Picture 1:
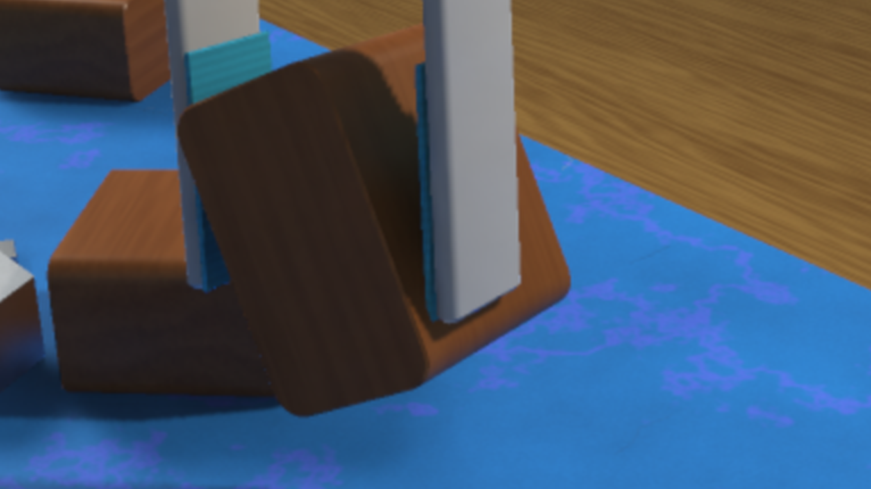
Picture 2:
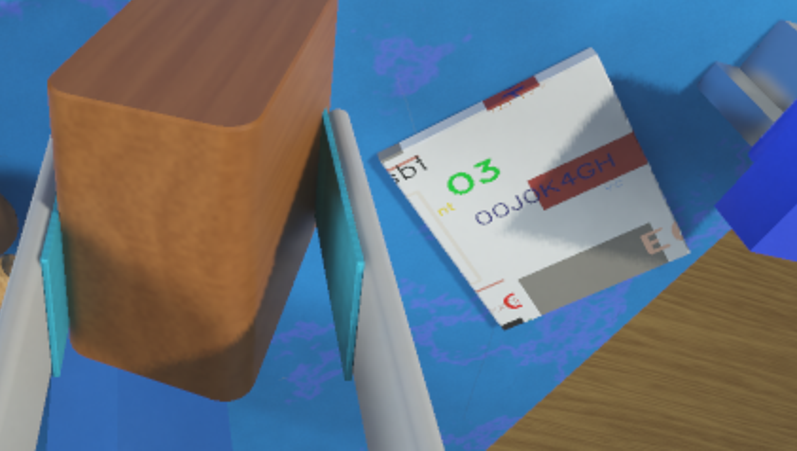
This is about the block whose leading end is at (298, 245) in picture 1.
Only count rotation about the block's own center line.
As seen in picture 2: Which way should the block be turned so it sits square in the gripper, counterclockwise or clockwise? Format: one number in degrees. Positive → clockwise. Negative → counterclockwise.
-21

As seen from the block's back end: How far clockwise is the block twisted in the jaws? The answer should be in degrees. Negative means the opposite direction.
+21

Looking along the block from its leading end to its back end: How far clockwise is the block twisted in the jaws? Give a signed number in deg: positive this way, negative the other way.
-21
